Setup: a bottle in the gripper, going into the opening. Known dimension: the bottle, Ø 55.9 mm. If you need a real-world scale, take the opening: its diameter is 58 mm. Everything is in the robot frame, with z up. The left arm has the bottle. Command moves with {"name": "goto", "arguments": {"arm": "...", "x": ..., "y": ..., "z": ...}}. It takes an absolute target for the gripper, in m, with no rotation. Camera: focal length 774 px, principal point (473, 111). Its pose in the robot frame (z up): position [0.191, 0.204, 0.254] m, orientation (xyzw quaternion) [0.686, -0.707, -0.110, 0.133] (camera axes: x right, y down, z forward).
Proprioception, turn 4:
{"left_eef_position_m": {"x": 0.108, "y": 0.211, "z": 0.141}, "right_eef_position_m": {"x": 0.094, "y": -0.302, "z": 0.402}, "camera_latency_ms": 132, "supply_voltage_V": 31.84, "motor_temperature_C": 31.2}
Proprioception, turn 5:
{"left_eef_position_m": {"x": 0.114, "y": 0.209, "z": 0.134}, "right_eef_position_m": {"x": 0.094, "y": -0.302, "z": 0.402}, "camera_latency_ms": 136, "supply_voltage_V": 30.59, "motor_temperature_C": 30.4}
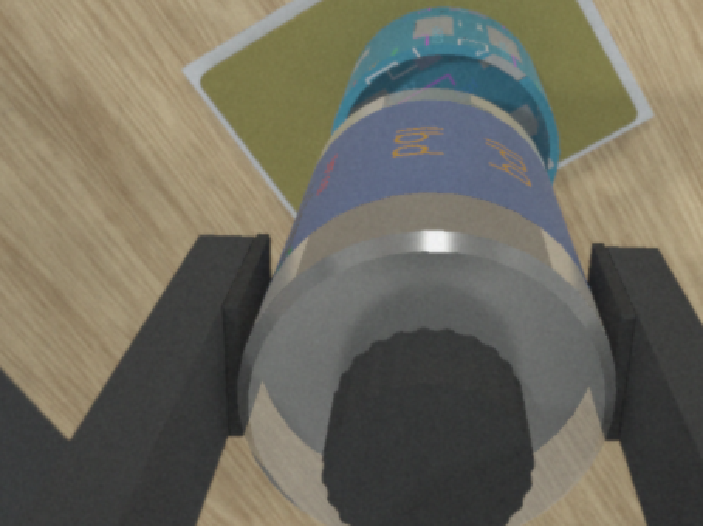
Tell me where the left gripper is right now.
{"x": 0.114, "y": 0.209, "z": 0.134}

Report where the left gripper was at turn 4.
{"x": 0.108, "y": 0.211, "z": 0.141}

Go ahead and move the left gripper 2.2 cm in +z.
{"name": "goto", "arguments": {"arm": "left", "x": 0.114, "y": 0.209, "z": 0.156}}
